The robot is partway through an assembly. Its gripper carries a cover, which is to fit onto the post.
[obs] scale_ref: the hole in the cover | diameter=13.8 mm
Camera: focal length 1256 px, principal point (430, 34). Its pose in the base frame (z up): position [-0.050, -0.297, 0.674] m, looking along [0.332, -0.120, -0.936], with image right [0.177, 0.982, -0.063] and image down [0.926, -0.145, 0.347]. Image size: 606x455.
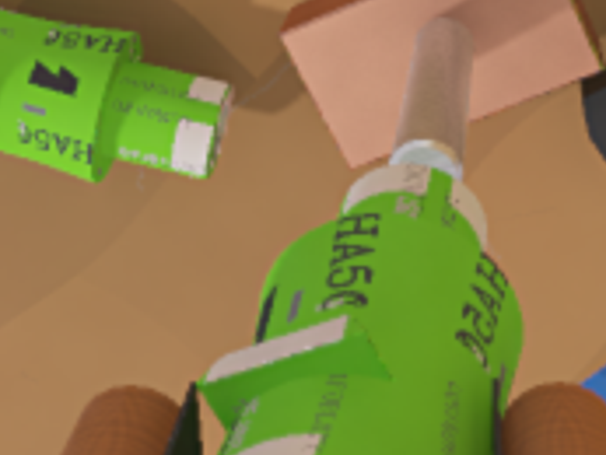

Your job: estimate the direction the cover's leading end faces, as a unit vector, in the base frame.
[-0.06, 0.06, -1.00]

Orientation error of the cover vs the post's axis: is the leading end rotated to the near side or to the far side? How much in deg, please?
5 deg to the near side

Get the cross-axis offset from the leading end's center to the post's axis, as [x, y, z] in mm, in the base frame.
[4.4, -0.7, 0.0]
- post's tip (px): (425, 176)
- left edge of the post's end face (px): (393, 171)
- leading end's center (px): (412, 226)
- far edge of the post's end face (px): (420, 204)

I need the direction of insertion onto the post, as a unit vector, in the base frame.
[0.00, 0.00, -1.00]

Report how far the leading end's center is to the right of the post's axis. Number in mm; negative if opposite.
-0.7
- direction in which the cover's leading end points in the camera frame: [0.11, -0.41, 0.90]
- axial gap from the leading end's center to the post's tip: 25.4 mm
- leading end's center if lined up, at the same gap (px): (413, 253)

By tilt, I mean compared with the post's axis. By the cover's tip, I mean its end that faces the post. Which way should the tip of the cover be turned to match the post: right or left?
Left

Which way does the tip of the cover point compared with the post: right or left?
Right

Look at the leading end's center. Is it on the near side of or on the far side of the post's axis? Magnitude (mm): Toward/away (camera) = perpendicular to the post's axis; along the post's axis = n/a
4.4 mm to the near side

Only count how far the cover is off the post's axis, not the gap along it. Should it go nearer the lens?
No
